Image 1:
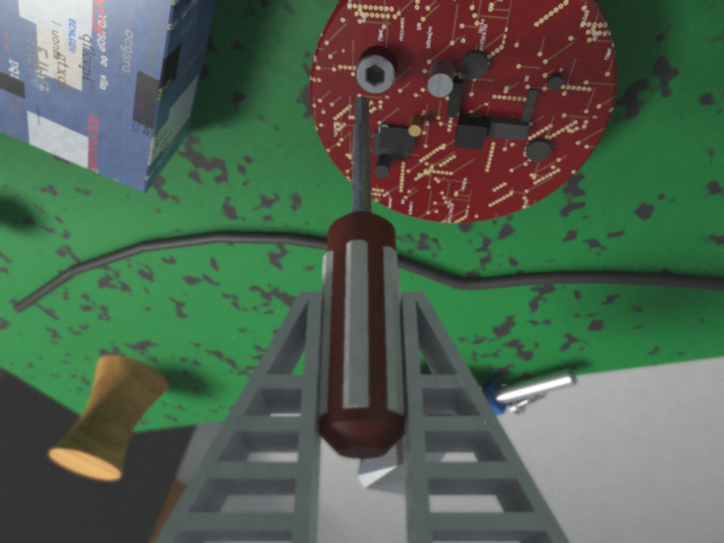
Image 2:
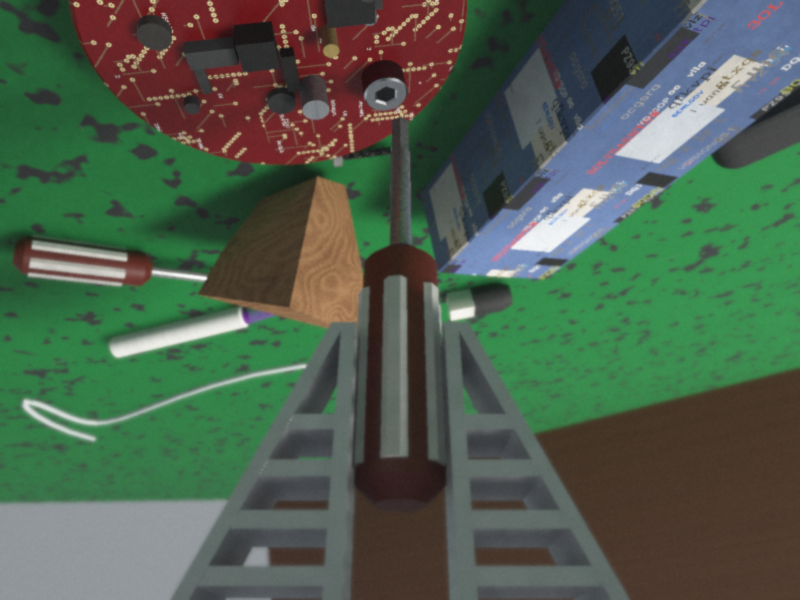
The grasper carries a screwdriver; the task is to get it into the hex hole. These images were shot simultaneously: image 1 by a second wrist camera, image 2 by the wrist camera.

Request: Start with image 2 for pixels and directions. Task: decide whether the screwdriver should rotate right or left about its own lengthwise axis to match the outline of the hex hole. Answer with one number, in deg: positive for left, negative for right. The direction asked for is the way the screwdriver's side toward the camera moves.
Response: 0
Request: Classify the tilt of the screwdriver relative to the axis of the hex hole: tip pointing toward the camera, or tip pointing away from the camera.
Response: Away
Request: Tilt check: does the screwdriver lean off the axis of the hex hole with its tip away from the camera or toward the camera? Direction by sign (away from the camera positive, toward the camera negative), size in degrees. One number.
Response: 11
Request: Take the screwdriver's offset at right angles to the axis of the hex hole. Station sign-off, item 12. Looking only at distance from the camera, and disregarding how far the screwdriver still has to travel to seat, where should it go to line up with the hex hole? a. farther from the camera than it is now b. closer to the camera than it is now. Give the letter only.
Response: a
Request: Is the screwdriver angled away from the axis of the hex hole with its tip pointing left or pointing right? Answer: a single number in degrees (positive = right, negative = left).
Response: 8
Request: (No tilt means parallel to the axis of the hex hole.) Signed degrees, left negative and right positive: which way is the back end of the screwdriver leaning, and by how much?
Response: -8°
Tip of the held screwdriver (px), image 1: [361, 102]
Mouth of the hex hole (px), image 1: [374, 75]
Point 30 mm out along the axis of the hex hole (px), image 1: [354, 140]
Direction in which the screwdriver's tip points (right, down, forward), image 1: [0.00, -0.83, 0.55]
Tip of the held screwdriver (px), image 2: [400, 123]
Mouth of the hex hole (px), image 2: [386, 95]
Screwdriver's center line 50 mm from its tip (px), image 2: [400, 310]
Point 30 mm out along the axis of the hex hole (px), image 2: [407, 201]
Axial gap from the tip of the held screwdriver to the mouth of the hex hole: 10.2 mm
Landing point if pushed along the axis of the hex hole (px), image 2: [393, 89]
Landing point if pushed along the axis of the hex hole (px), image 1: [368, 82]
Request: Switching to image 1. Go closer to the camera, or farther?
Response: Closer.
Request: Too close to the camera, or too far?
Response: Too far.
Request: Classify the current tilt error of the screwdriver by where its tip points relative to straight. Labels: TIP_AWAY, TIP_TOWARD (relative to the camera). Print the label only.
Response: TIP_TOWARD
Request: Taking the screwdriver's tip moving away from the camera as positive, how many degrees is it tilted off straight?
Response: -7°
